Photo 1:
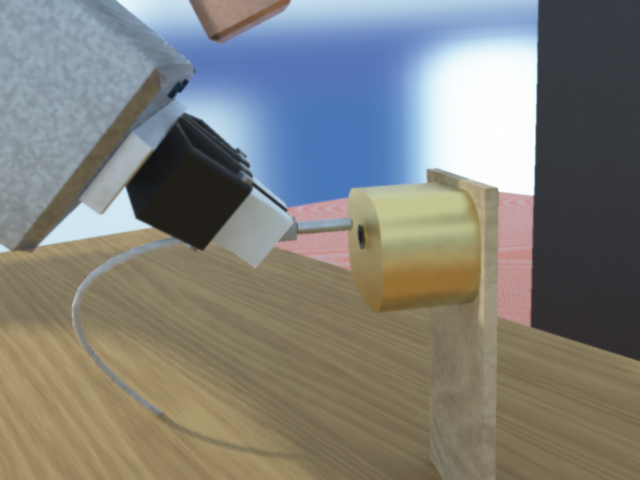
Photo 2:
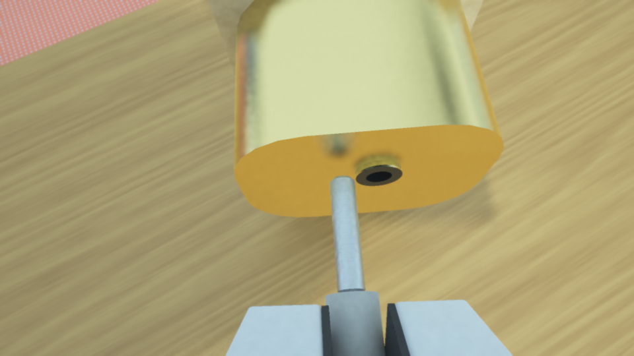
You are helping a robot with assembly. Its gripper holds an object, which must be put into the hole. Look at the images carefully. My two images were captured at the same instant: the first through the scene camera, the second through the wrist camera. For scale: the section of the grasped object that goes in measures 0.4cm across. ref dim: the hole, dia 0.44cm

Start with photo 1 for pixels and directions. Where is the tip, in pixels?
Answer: (352, 223)
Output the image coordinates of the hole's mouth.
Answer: (360, 237)
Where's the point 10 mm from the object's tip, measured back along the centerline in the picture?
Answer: (320, 226)
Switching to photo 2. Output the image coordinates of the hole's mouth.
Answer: (378, 176)
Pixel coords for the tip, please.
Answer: (341, 179)
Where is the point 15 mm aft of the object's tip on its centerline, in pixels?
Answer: (350, 273)
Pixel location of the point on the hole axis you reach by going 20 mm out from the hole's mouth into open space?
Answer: (397, 300)
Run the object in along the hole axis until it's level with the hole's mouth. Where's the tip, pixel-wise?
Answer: (341, 172)
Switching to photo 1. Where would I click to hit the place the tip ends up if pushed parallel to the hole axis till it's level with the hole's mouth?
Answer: (355, 223)
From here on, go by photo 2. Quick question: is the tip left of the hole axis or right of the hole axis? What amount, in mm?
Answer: 6.0 mm left
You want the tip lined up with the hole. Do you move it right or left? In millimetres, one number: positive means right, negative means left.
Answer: +6.0
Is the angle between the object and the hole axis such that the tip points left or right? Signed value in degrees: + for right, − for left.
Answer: +1
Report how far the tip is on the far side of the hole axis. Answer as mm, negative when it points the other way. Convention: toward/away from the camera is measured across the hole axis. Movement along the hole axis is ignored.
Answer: -3.7
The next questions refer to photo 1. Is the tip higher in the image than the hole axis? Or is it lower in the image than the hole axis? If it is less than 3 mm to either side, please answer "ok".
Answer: higher
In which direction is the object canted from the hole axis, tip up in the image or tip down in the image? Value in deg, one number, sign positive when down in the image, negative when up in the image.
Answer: 0
